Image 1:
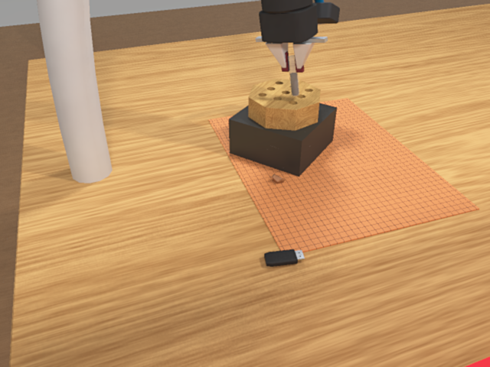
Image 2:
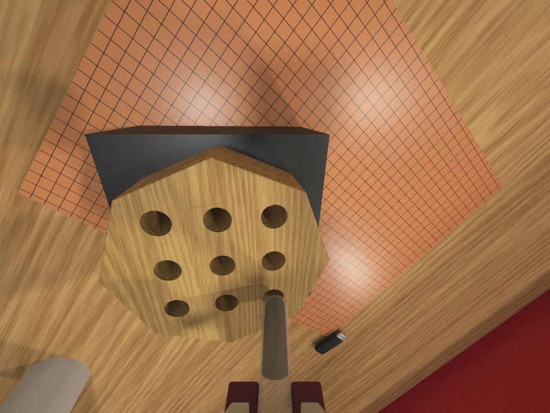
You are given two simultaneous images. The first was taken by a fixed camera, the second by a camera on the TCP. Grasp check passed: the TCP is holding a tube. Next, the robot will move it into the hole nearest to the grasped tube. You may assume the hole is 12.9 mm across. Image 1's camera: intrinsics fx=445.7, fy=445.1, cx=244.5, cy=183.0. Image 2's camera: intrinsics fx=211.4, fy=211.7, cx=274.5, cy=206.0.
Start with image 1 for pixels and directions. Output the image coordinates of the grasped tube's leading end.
(295, 94)

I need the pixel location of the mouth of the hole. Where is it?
(293, 102)

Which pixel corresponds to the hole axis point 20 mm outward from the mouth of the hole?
(293, 90)

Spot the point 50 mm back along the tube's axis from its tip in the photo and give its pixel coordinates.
(292, 61)

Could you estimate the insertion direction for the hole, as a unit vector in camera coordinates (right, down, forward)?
[0.01, 0.81, 0.59]

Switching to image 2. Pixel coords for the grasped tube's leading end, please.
(274, 302)

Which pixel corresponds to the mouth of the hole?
(272, 297)

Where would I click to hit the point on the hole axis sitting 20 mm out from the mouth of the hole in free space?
(278, 329)

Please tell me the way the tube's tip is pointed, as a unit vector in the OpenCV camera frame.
[0.00, -0.42, 0.91]

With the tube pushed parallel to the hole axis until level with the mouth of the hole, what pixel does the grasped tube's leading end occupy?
(272, 288)

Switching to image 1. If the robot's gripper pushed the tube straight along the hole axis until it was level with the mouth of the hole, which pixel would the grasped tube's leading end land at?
(295, 100)

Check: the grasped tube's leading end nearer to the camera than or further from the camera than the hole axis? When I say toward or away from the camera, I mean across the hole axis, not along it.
Further

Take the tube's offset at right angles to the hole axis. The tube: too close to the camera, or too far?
Too far

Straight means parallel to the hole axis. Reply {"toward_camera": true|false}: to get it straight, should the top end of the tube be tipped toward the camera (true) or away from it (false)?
{"toward_camera": true}

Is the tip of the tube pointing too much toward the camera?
Yes
